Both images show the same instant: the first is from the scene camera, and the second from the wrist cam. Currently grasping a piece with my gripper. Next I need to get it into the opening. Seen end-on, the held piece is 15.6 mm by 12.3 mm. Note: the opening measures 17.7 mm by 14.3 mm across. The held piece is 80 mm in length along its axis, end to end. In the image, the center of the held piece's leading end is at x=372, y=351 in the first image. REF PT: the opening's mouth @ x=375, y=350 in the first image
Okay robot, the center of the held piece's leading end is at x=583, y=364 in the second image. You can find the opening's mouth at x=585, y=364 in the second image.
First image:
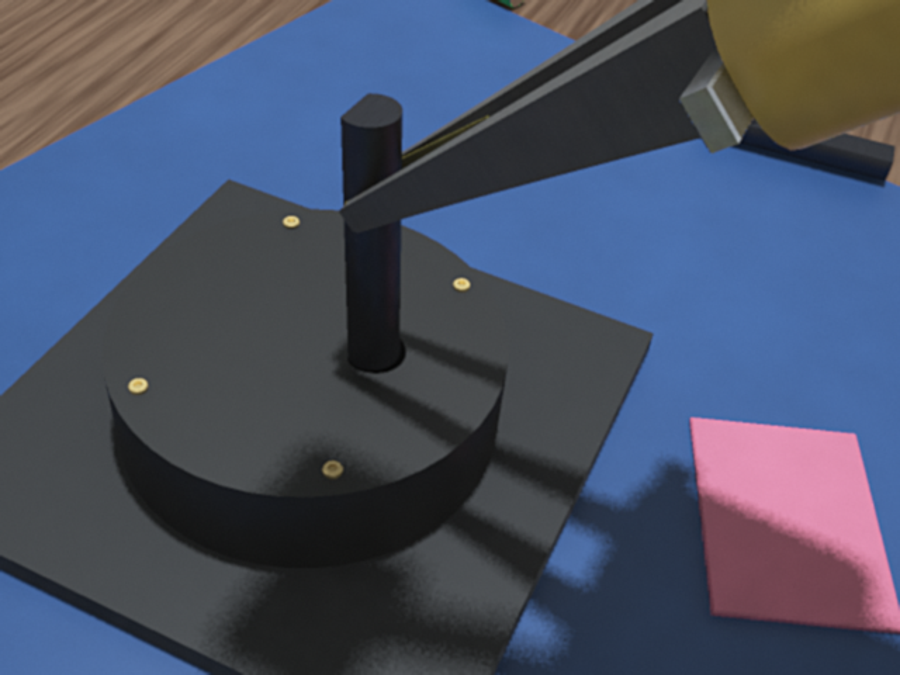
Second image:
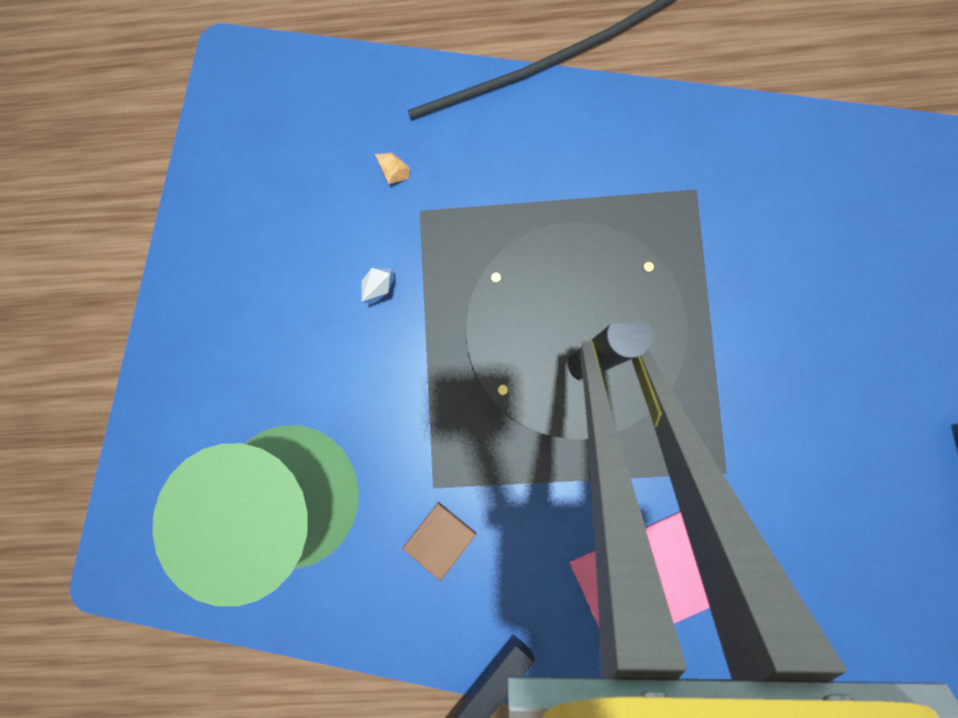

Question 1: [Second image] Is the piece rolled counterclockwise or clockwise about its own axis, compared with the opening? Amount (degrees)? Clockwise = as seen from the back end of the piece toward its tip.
3 deg clockwise
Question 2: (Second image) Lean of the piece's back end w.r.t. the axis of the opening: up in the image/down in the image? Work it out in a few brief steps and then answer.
Tip at x=583, y=364
50 mm back along its center line: x=608, y=348
If it were straight, that would be at x=605, y=355
The difference has a component of 6.2 px up in the image
At about 2.39 px/mm, that's 6.2 / 2.39 = 2.6 mm
Its back end leans asin(2.6 / 50) = 3° that way, so its tip points down in the image
Answer: Up
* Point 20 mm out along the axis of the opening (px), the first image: x=377, y=300
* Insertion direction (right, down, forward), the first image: [-0.08, 0.71, 0.70]
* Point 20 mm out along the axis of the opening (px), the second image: x=593, y=361
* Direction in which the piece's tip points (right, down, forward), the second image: [0.02, 0.14, 0.99]
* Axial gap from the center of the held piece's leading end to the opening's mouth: 0.5 mm
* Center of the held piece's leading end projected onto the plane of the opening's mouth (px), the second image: x=583, y=364
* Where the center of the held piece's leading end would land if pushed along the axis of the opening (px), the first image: x=372, y=352
